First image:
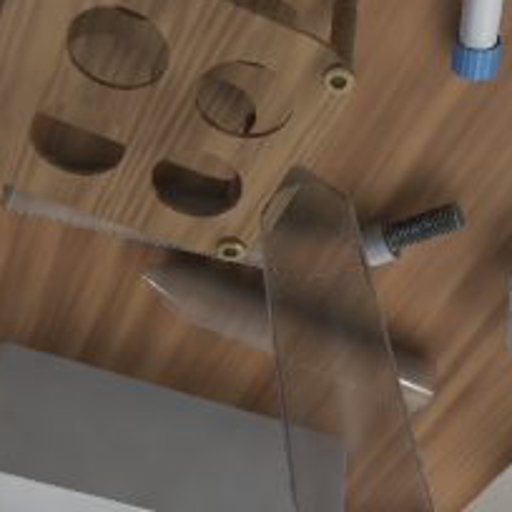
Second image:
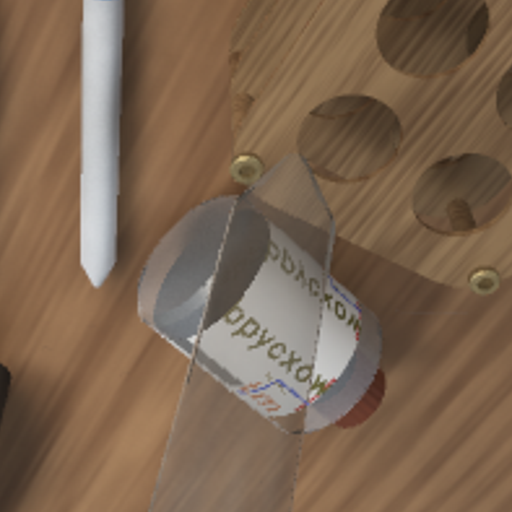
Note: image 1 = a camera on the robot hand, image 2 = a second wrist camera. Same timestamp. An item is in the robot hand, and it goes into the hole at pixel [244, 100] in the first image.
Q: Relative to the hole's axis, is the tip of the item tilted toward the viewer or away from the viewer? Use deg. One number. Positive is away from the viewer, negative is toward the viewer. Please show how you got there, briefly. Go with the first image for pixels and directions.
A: Tip at x=297, y=173
50 mm back along its center line: x=336, y=372
If it were straight, that would be at x=268, y=409
The difference has a component of 36.7 px toward the viewer
At about 4.16 px/mm, that's 36.7 / 4.16 = 8.8 mm
Its rear end leans asin(8.8 / 50) = 10° that way, so its tip points away from the viewer
So: 10

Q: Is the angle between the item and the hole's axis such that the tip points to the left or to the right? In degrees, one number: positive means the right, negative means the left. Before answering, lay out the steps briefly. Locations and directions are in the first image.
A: Tip at x=297, y=173
50 mm back along its center line: x=336, y=372
If it were straight, that would be at x=268, y=409
The difference has a component of 59.0 px to the right
At about 6.97 px/mm, that's 59.0 / 6.97 = 8.5 mm
Its rear end leans asin(8.5 / 50) = 10° that way, so its tip points to the left
So: -10

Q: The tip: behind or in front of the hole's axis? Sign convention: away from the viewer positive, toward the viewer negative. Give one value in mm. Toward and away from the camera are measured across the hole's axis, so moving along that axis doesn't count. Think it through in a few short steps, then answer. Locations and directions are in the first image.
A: The first image: tip at x=297, y=173, hole at x=244, y=100
The second image: tip at x=295, y=162, hole at x=349, y=140
Let g be the gap along the axis, d the offset away from the first image's camera, and s the offset to the right in the first image
s ≈ 12.2 mm
In the first image it looks 11.4 mm out along the axis: 0.64 g + 0.77 d - 0.04 s = 11.4
In the second image it looks 1.7 mm out along the axis: 0.54 g - 0.75 d - 0.39 s = 1.7
Solving: g = 15.5 mm, d = 2.6 mm
So: 2.6
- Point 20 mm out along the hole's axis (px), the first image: x=229, y=170
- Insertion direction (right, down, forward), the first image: [0.02, -0.62, 0.78]
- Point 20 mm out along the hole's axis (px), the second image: x=363, y=202
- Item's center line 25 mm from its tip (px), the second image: x=272, y=268
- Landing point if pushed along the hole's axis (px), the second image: x=289, y=116
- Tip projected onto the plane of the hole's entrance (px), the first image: x=304, y=120

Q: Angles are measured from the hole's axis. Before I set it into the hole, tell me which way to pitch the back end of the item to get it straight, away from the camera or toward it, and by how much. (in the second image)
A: Toward the camera by 5°

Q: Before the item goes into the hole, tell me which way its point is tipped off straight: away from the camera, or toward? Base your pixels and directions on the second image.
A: Toward
